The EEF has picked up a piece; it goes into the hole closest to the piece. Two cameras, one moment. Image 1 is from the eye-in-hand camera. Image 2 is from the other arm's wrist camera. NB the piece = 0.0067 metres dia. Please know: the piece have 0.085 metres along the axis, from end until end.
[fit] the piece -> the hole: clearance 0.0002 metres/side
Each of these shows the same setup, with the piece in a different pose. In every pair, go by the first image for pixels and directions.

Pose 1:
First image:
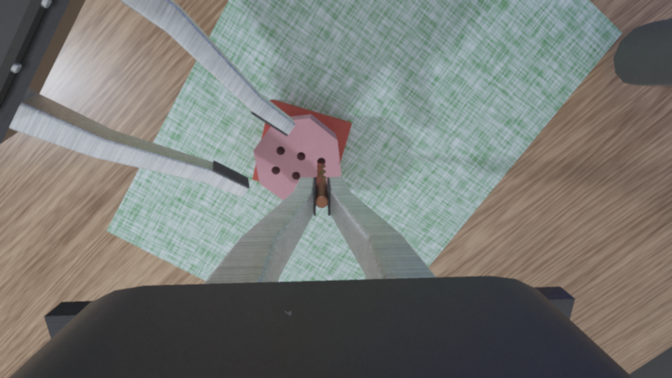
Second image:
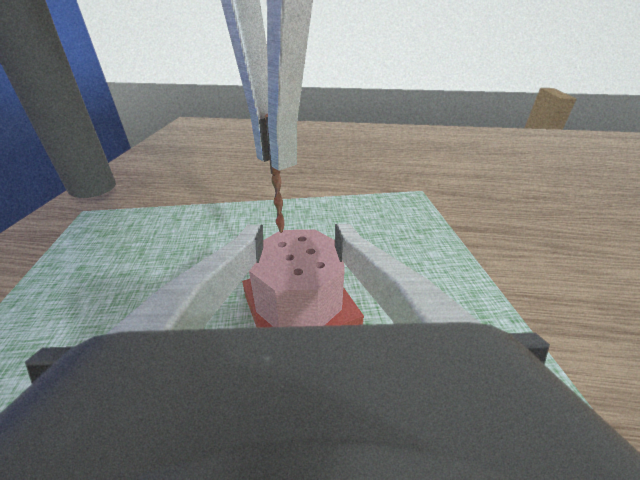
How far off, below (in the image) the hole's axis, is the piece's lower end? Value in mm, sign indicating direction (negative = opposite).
0.0

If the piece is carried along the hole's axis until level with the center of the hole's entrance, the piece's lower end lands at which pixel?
(321,161)

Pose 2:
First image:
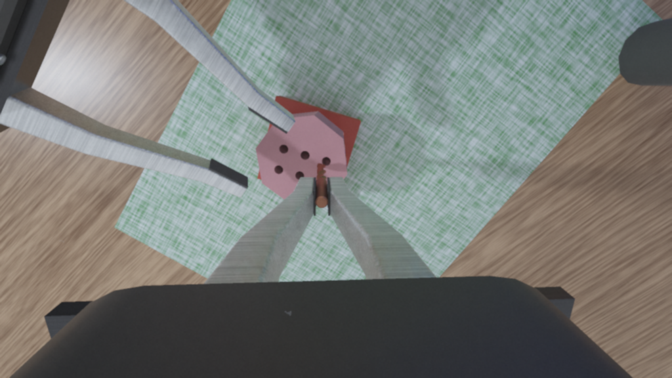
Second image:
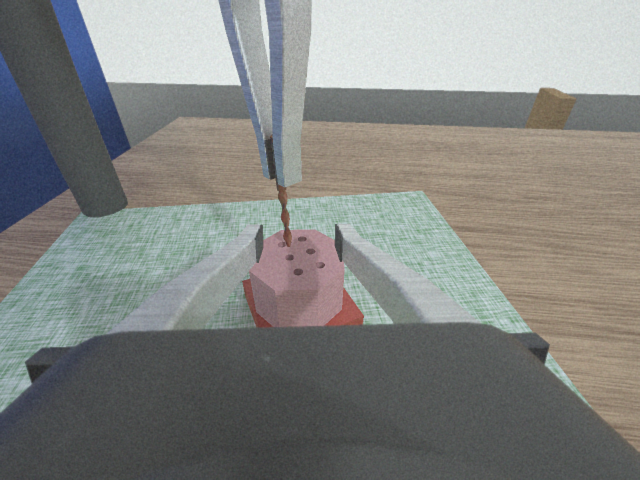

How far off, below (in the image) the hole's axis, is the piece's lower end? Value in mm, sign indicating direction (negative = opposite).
3.3

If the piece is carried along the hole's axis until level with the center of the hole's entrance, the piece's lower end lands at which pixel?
(321,165)

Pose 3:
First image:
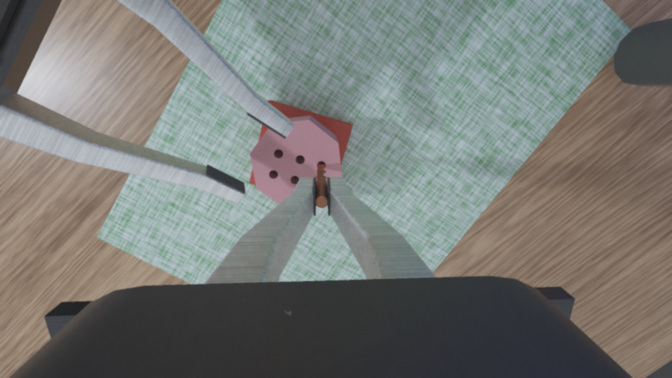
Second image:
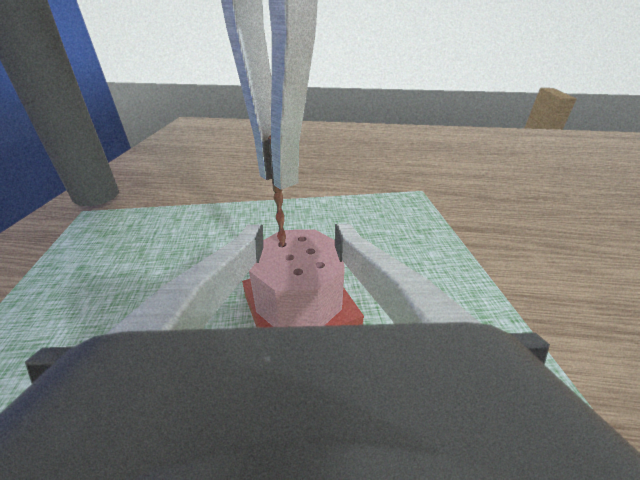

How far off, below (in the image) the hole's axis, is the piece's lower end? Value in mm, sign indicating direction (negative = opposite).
0.1

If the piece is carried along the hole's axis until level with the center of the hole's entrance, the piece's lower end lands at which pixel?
(321,165)

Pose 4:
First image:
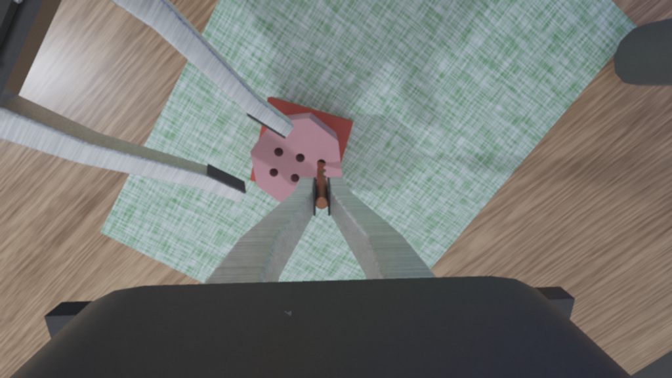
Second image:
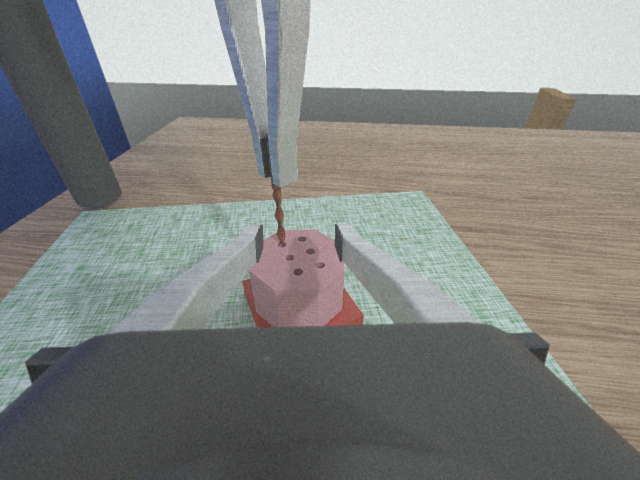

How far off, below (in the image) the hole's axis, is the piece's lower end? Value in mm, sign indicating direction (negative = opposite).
-0.1

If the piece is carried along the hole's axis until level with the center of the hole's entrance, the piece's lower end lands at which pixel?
(321,163)

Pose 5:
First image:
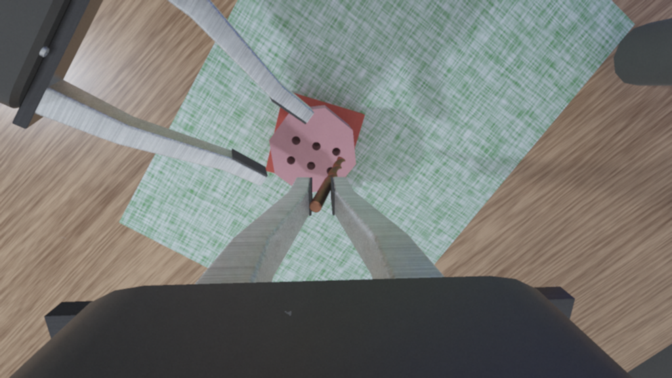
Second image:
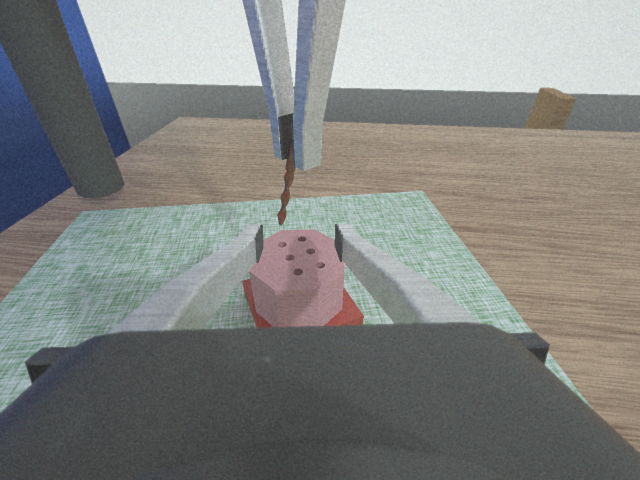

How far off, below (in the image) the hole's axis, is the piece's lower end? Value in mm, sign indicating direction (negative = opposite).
2.2

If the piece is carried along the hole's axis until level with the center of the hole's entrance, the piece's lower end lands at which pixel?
(340,154)

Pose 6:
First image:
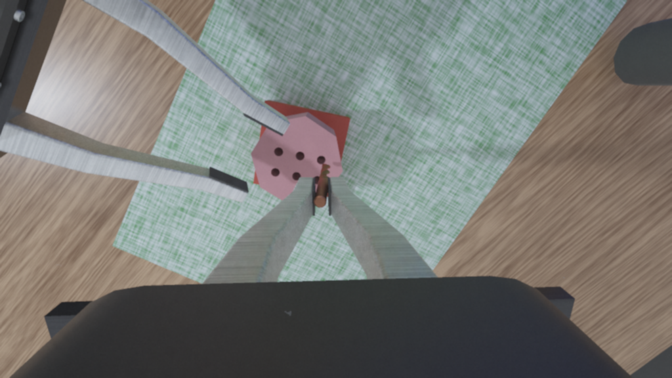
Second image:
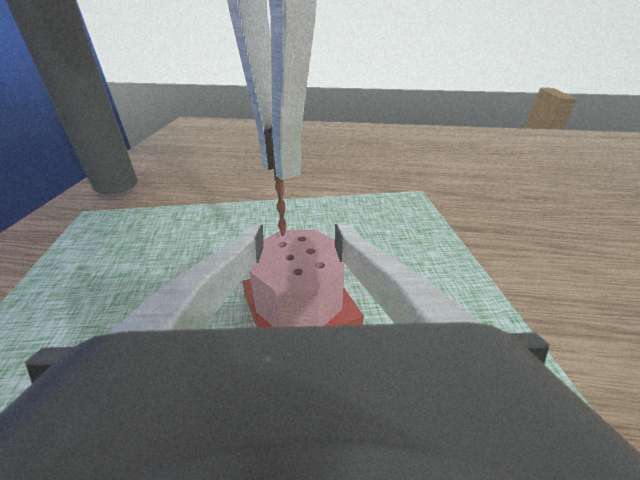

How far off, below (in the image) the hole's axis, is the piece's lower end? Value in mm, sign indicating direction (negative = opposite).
3.4

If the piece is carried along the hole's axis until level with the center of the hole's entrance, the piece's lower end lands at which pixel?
(326,164)
